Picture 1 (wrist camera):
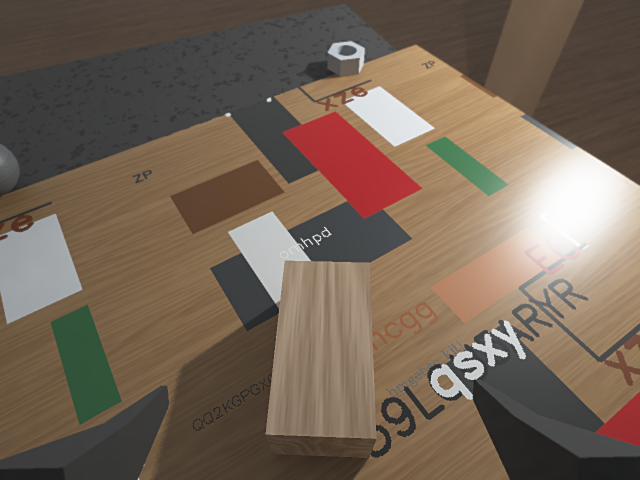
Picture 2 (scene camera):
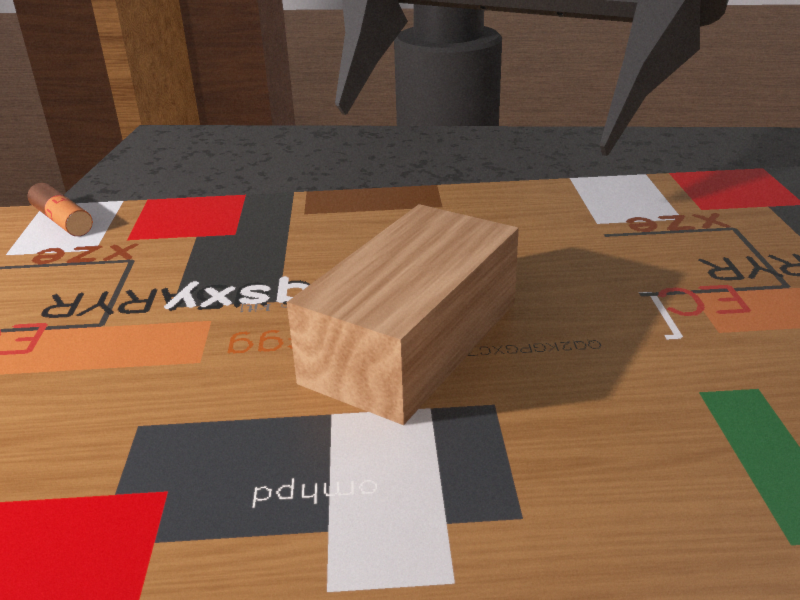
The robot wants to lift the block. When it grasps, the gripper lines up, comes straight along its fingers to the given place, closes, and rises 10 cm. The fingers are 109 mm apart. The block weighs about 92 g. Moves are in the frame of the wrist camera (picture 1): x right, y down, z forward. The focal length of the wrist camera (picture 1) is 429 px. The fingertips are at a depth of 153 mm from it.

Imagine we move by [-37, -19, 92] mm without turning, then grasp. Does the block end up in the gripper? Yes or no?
No

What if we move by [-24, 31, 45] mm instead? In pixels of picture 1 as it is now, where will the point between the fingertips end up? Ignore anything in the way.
[269, 424]

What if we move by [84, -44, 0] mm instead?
[555, 268]

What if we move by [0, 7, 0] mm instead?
[320, 411]

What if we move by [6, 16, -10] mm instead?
[338, 451]
